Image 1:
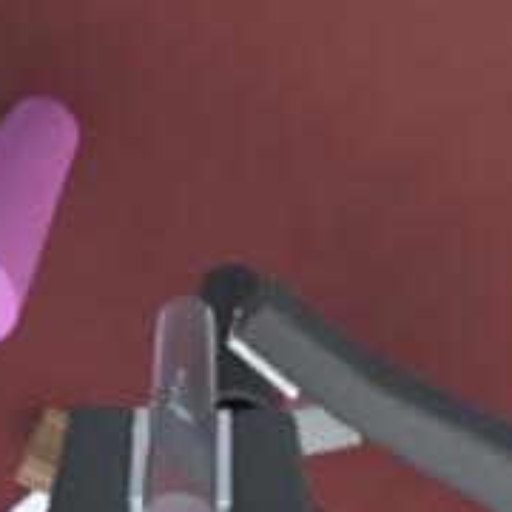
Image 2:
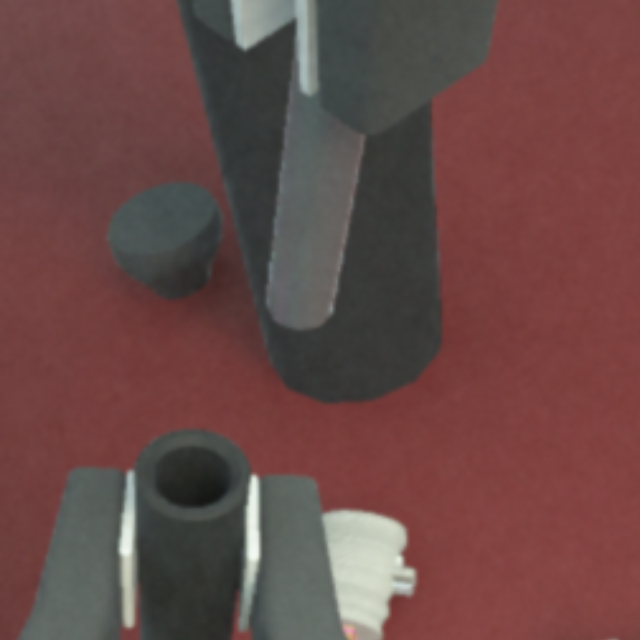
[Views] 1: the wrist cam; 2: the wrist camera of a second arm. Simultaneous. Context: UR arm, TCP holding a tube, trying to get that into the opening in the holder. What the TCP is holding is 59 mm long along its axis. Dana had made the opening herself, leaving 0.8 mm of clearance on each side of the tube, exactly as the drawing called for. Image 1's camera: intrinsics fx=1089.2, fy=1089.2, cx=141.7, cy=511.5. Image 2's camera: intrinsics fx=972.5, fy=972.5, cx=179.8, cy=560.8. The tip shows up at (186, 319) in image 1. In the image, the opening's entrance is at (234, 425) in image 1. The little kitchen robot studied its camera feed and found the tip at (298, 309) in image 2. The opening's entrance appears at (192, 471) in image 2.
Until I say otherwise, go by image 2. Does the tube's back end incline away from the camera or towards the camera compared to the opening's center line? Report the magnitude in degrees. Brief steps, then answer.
Tip at (298, 309)
20 mm back along its center line: (316, 189)
If it were straight, that would be at (316, 189)
The difference has a component of 0.0 px towards the camera
At about 4.7 px/mm, that's 0.0 / 4.7 = 0.0 mm
Its back end leans asin(0.0 / 20) = 0° that way
Final answer: 0 degrees

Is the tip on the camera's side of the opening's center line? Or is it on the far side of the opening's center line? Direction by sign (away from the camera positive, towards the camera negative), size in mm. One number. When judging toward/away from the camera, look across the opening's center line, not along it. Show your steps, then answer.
Image 2: tip at (298, 309), opening at (192, 471)
Image 1: tip at (186, 319), opening at (234, 425)
Let g be the gap along the axis, d the offset away from image 2's camera, and s the offset to the right in image 2
s ≈ 12.8 mm
In image 2 it looks 24.2 mm out along the axis: 0.64 g + 0.77 d - 0.06 s = 24.2
In image 1 it looks -18.6 mm out along the axis: 0.53 g - 0.63 d - 0.58 s = -18.6
Solving: g = 8.8 mm, d = 25.1 mm
Final answer: 25.1
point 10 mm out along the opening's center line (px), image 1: (235, 454)
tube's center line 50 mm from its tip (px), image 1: (180, 485)
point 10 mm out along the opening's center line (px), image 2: (194, 422)
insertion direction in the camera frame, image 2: [-0.01, 0.56, 0.83]
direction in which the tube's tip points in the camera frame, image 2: [-0.01, 0.56, 0.83]
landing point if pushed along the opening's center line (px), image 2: (292, 353)
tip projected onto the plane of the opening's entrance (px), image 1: (186, 298)
